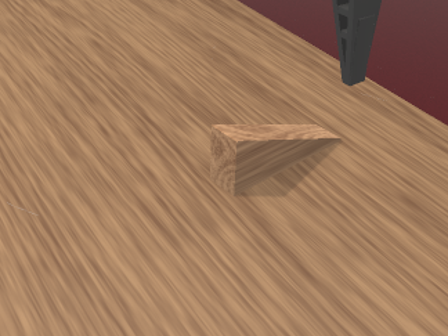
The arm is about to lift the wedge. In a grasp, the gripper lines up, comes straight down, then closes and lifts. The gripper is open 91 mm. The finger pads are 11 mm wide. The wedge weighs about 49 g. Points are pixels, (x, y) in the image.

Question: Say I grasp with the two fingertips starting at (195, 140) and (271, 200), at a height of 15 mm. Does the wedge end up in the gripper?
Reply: Yes.
